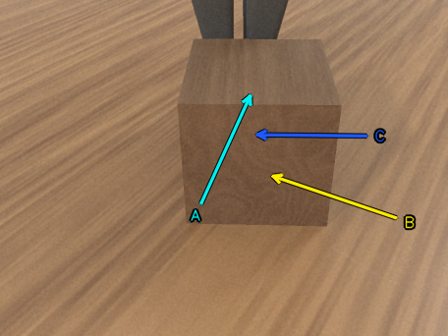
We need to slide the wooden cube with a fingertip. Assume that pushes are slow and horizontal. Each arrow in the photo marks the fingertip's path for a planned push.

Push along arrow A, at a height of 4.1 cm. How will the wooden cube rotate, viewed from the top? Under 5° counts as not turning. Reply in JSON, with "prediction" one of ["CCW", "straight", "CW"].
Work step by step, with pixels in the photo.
The push goes from (201, 203) to (250, 96).
In the photo, it goes mostly up.
The center of mass is at (256, 127). Projected to the push's height, it's at (257, 79).
The push's line passes through the center of mass.
Pushing up, through the center of mass, slides it with almost no turn.
Answer: {"prediction": "straight"}
